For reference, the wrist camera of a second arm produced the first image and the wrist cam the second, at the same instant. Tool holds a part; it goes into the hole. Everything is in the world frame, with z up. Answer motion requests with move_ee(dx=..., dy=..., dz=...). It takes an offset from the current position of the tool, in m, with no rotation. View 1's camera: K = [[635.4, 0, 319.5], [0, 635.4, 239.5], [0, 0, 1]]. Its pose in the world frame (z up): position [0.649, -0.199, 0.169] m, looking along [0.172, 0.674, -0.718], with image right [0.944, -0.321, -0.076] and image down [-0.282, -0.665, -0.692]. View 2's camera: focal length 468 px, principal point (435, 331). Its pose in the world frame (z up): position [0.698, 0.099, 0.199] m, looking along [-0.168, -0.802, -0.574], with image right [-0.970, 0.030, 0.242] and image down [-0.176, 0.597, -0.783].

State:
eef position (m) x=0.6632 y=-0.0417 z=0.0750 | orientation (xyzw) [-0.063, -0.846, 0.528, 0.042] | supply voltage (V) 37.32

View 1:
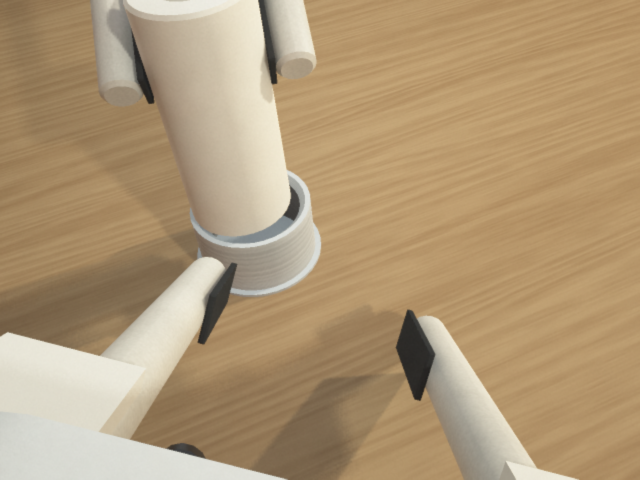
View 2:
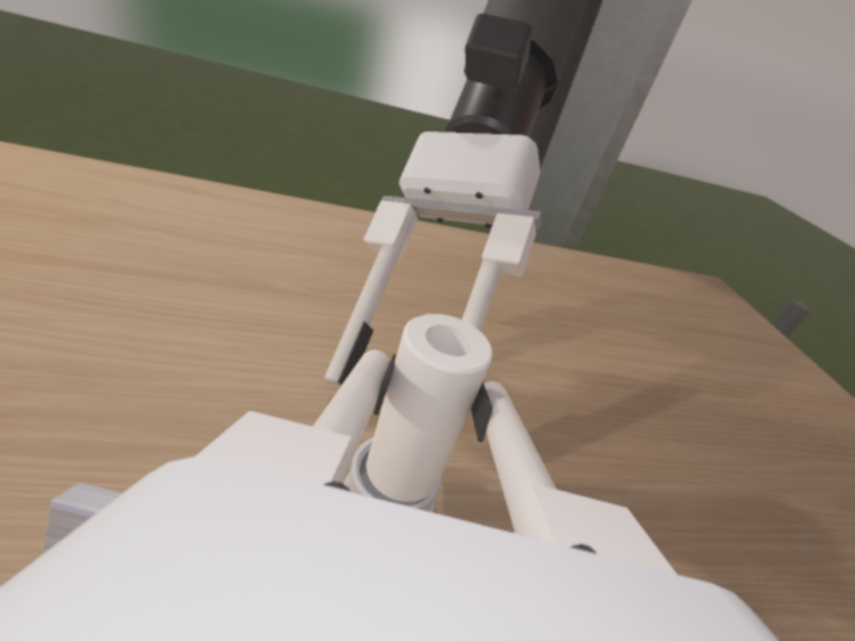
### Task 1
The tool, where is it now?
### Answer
x=0.6632 y=-0.0417 z=0.0750
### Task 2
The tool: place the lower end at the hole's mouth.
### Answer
move_ee(dx=0.0026, dy=-0.0007, dz=-0.0019)
